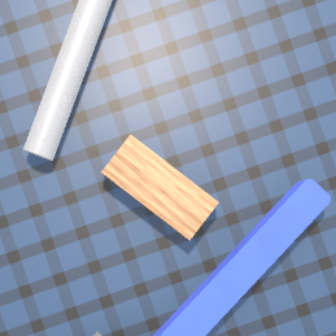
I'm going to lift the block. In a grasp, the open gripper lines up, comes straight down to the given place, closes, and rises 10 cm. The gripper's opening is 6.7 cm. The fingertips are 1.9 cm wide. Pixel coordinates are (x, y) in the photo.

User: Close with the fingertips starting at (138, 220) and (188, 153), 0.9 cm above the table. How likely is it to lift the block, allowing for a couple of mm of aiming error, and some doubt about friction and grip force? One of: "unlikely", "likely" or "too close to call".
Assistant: likely
